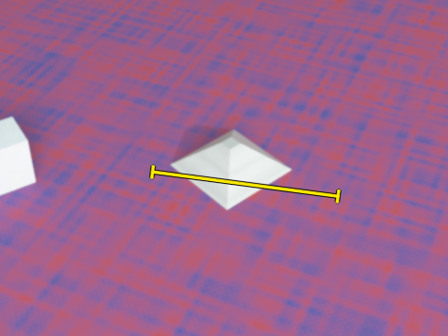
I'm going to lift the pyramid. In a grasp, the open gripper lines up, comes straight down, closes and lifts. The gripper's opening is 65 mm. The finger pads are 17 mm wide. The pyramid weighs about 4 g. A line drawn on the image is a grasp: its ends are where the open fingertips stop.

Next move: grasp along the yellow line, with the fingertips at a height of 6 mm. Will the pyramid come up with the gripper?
No.
